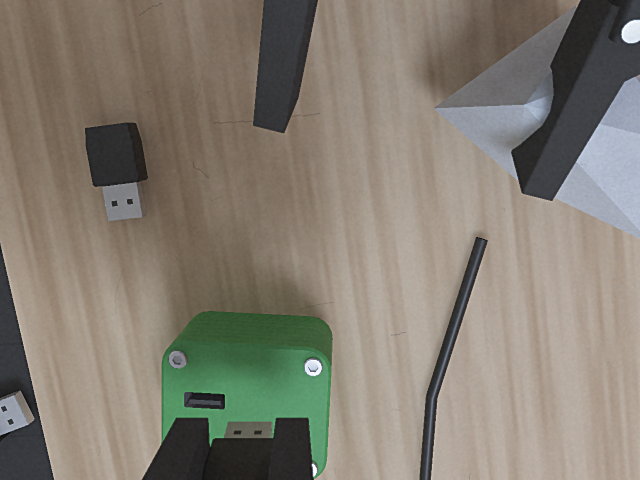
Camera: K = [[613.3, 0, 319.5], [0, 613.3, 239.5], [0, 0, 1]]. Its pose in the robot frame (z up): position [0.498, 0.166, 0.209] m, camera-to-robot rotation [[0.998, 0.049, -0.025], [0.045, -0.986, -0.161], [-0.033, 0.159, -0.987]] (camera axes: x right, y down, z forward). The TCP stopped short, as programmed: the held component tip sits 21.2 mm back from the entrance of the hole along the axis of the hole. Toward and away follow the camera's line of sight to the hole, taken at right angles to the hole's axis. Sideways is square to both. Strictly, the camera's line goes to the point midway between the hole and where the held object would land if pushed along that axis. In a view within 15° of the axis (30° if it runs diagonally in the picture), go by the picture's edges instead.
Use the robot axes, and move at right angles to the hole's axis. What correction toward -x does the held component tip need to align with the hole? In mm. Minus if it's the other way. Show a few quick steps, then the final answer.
Move to the right ≈ -15.2 mm, along [0.94, -0.35, 0.00]
Move away from the viewer ≈ 8.2 mm, along [-0.35, -0.94, 0.00]
x: -15.2 × 0.94 + 8.2 × -0.35 = -17.2 mm
=> +17.2
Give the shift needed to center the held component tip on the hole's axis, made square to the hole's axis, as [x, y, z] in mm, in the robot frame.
[-17.1, -2.5, 0.0]
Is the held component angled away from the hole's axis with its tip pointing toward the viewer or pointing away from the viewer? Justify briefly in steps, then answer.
If it were straight, the held component would be seen about 27° from end-on
It's seen about 31° from end-on
Its rear end leans 31 - 27 = 4° away from the viewer, so its tip points toward the viewer
=> Toward
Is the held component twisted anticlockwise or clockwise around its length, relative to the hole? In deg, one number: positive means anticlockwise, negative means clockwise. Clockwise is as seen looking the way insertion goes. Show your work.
Across its tip, its midline runs from [228, 428] to [272, 428]
Matched to the hole, that would run from [228, 427] to [272, 429]
So it's rolled about 2° anticlockwise
=> +2
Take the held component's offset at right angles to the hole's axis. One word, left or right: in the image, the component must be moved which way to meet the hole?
left
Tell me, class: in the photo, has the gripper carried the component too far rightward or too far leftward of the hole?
It has carried it too far rightward.
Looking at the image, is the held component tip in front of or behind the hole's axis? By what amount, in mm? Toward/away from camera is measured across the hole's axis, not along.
In front, 8.2 mm
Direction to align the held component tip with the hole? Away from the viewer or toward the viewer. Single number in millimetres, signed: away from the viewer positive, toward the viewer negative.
+8.2
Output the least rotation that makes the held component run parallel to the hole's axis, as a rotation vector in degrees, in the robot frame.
[-4, -2, 0]
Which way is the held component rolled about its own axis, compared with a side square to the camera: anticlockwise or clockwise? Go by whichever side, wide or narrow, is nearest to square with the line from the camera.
Anticlockwise
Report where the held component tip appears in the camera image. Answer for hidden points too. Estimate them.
[250, 428]
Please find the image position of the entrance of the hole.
[204, 400]
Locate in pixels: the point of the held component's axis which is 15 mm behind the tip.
[243, 461]
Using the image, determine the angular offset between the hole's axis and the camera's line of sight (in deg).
27 deg
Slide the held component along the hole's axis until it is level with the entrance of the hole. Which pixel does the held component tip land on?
[260, 396]
